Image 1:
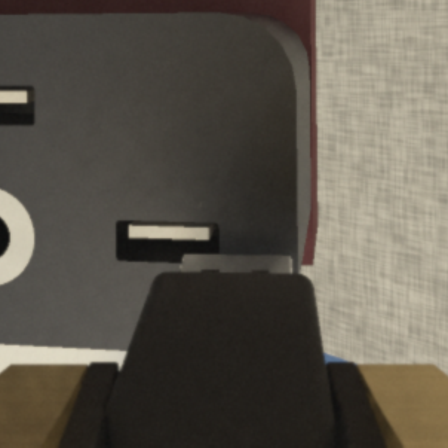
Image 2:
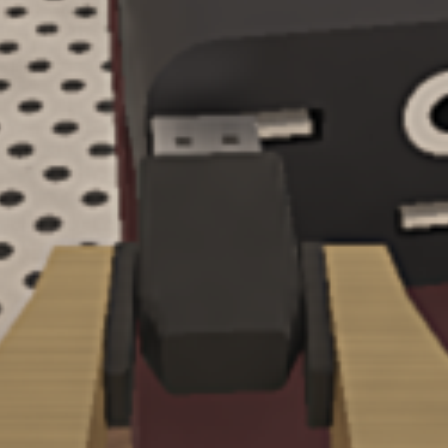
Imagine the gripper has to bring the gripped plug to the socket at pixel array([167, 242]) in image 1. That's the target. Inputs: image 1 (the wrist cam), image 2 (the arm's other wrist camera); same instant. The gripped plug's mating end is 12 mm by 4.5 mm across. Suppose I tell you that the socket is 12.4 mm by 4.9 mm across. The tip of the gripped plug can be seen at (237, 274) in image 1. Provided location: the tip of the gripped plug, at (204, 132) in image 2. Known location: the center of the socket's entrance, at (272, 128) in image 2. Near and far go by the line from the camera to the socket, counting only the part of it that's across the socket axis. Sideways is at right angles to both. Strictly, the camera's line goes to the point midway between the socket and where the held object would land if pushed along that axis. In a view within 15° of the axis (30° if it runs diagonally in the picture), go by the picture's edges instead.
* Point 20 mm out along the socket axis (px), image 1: (121, 301)
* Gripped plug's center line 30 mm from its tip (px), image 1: (223, 420)
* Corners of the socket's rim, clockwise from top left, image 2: (221, 116), (323, 107), (322, 141), (222, 150)
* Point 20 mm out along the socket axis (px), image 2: (305, 230)
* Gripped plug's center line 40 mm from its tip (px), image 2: (224, 352)
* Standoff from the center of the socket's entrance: 0.30 cm
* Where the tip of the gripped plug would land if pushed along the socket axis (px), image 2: (201, 117)
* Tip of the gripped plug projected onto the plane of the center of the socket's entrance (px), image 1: (240, 265)

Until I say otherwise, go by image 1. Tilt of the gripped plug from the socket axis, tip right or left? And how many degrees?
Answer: Left, 6°

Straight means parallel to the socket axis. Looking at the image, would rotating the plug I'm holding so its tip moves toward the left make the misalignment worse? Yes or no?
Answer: Yes

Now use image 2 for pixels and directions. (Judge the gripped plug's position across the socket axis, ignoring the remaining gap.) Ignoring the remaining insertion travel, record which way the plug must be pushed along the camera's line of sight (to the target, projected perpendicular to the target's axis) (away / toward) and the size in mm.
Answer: Away, 4.4 mm

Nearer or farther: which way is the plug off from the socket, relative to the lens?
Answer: Nearer
